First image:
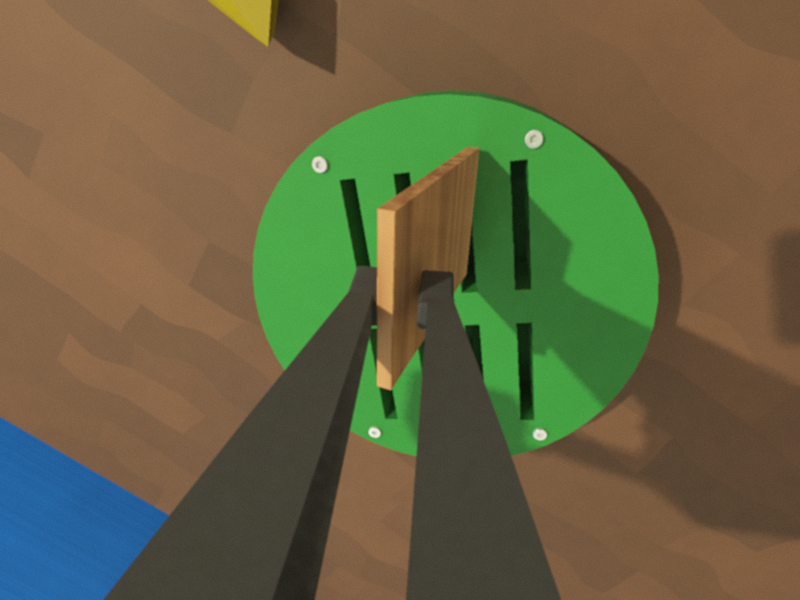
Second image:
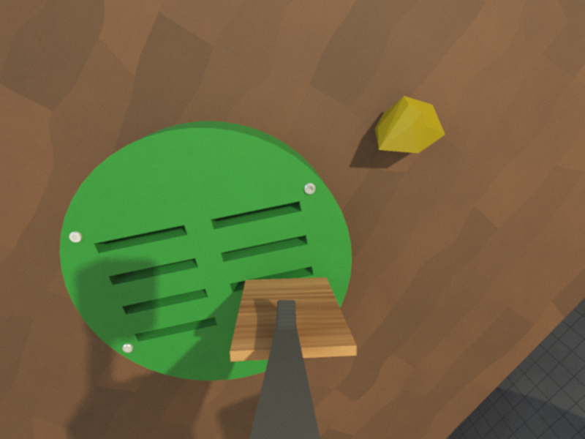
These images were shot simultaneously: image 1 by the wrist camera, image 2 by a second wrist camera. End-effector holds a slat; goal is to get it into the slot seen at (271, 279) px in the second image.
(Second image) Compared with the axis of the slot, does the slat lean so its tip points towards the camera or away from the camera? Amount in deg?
away, 12°
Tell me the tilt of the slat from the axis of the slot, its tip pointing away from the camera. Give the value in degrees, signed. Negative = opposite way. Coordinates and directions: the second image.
12
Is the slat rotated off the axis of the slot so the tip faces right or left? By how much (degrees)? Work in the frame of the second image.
right, 1°
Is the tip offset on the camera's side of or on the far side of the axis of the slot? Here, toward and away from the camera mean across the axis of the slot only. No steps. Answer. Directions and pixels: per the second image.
far side
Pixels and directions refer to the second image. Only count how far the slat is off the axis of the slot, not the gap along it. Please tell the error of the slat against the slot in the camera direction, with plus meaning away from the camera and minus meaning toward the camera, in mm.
+1.0 mm
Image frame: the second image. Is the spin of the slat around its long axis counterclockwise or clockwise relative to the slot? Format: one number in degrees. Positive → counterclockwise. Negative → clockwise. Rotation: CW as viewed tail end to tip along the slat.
-10
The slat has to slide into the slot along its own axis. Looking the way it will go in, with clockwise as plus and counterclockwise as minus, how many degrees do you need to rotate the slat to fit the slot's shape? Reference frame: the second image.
-10°
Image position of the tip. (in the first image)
(467, 214)
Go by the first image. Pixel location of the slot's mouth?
(464, 233)
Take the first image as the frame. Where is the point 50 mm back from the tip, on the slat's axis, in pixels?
(421, 266)
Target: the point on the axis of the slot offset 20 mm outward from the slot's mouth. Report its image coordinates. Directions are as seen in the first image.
(460, 251)
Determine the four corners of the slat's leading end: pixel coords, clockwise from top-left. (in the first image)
(467, 146), (479, 147), (466, 274), (456, 272)
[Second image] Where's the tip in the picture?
(286, 281)
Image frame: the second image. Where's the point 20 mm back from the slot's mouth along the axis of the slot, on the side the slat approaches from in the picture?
(273, 299)
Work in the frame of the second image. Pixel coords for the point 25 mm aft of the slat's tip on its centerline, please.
(288, 299)
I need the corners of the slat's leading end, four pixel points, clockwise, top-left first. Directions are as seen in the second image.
(245, 280), (326, 277), (326, 283), (245, 286)
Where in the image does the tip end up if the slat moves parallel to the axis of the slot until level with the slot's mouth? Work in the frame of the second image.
(285, 279)
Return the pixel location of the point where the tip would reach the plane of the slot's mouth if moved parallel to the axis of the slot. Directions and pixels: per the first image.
(467, 212)
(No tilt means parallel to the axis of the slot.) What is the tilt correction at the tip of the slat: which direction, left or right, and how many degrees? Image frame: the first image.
Left, 11°
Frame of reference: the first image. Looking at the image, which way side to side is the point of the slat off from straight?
Right
